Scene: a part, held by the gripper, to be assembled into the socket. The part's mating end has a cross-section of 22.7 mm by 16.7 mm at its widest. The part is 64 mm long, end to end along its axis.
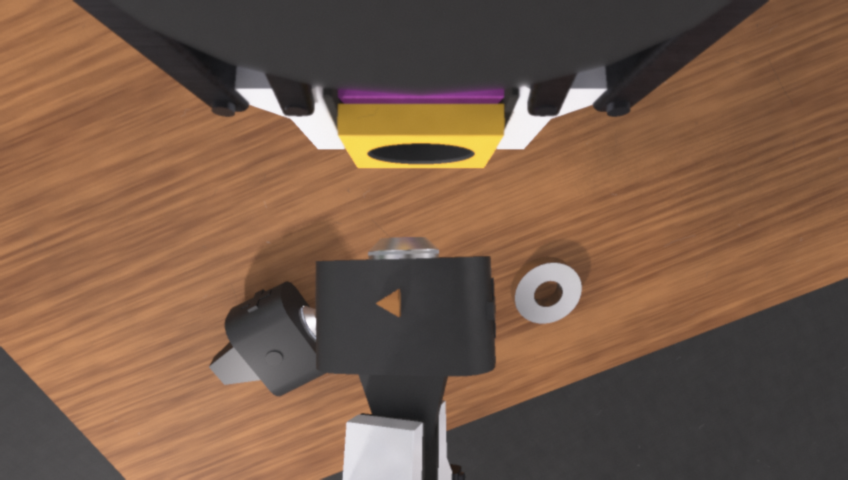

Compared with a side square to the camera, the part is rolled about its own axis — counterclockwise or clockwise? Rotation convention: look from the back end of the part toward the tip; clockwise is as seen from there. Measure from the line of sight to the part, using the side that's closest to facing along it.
counterclockwise
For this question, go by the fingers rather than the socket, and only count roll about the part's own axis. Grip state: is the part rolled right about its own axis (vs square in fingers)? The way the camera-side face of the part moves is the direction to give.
yes
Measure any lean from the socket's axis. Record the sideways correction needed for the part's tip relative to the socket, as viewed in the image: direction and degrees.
Right, 2°
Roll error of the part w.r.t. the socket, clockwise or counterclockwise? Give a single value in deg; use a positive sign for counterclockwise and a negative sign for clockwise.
11
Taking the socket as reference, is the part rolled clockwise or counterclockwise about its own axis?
counterclockwise
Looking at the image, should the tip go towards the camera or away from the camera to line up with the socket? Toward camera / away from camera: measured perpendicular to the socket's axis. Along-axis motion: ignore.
towards
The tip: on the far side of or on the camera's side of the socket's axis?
far side
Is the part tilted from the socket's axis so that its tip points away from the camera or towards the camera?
towards
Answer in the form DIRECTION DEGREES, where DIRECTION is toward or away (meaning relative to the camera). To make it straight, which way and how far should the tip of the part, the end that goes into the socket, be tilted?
away 2
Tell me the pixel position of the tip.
(403, 237)
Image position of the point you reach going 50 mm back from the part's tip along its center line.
(407, 397)
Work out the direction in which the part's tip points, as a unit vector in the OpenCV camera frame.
[-0.03, -1.00, 0.05]
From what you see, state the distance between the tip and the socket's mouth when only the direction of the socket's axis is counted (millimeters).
19.2 mm
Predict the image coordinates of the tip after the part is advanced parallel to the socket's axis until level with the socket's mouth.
(403, 178)
